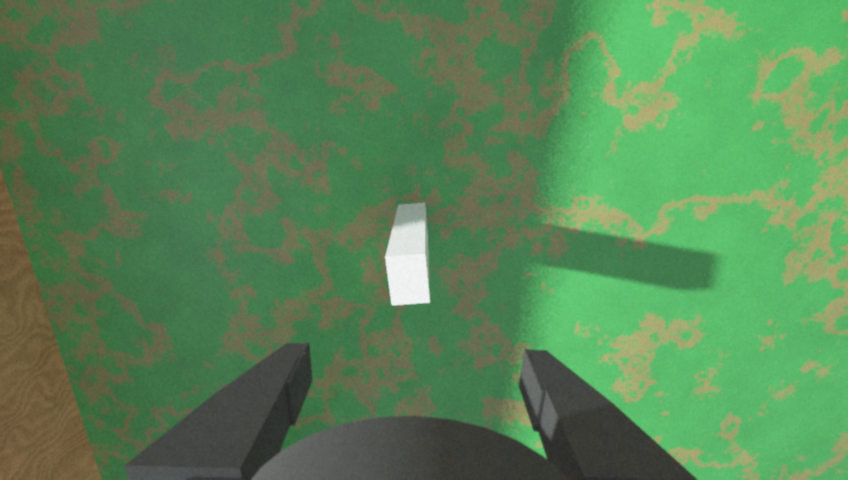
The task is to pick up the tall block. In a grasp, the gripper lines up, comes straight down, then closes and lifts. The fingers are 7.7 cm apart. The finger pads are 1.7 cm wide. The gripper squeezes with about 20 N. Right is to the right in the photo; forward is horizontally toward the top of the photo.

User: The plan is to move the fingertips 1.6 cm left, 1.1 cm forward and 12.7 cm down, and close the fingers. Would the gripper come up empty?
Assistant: Yes.
